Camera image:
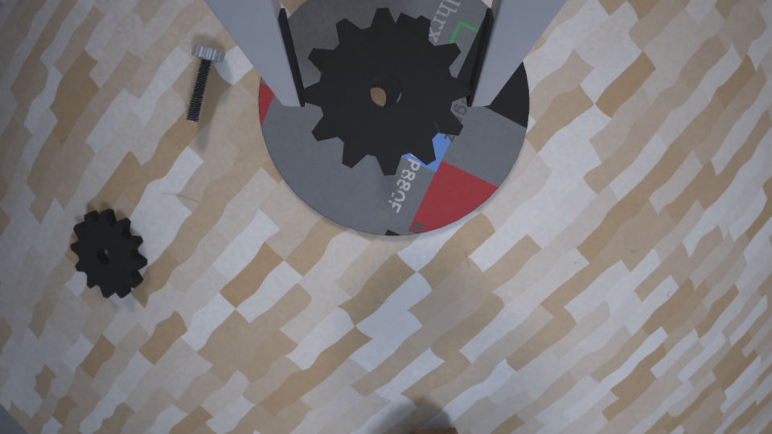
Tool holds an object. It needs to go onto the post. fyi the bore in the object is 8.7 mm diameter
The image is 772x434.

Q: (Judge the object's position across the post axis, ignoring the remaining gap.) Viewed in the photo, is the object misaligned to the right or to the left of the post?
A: Right

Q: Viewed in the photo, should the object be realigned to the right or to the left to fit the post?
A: Left

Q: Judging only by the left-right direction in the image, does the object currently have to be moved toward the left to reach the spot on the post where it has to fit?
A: Yes
